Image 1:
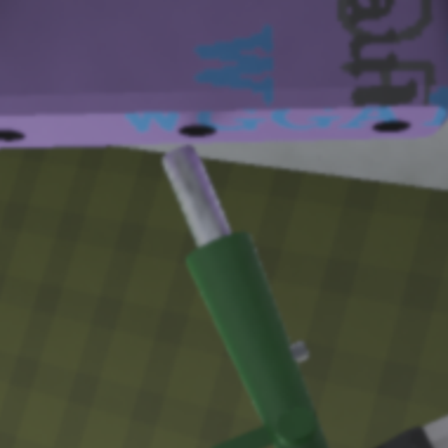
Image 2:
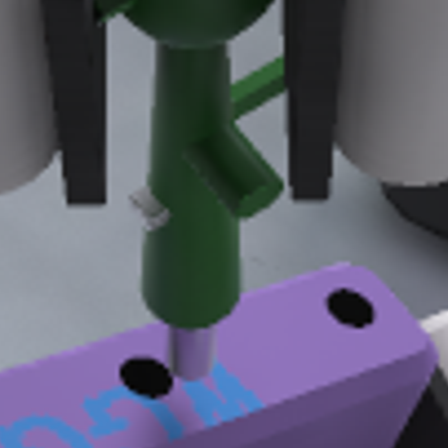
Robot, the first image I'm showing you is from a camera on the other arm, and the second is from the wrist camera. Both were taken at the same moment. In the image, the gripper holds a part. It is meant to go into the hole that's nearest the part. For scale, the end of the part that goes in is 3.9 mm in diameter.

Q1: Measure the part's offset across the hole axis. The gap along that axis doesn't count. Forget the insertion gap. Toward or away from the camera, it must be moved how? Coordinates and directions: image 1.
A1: Away from the camera
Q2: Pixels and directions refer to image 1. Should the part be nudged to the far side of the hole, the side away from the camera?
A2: Yes
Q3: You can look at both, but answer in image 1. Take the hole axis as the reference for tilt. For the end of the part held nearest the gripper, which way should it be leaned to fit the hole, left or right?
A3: left
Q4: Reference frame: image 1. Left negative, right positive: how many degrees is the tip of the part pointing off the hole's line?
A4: -21°
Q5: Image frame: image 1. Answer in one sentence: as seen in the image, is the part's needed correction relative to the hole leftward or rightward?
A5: Its needed correction is rightward.
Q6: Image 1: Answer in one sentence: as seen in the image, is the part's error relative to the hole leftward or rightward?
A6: Its error is leftward.
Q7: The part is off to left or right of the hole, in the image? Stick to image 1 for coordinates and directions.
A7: Left
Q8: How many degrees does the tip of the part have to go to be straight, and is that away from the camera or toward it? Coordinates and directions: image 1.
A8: 5°, toward the camera
